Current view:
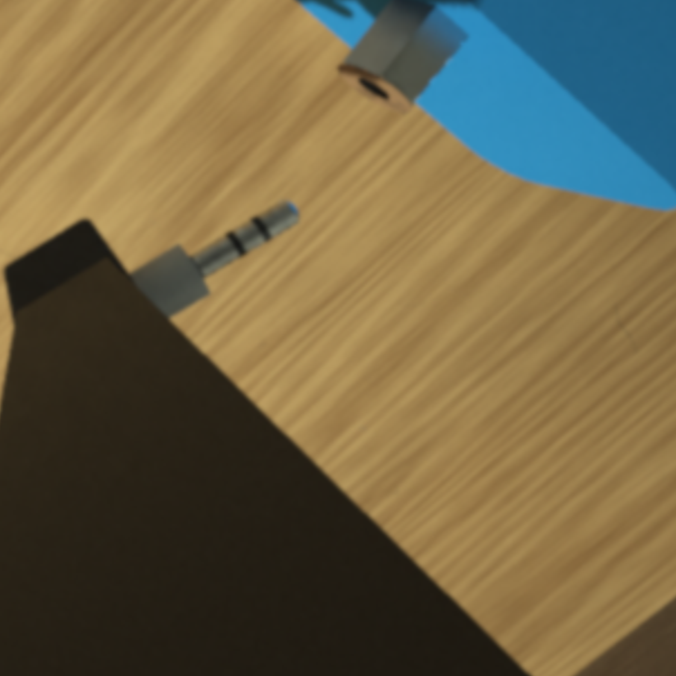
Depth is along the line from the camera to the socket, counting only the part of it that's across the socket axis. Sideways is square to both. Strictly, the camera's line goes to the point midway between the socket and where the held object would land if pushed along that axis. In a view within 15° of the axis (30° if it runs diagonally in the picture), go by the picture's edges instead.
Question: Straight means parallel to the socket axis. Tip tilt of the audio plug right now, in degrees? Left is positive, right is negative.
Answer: -20°
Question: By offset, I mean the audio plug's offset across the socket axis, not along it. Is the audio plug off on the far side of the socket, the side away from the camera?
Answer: Yes
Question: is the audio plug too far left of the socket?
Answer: no
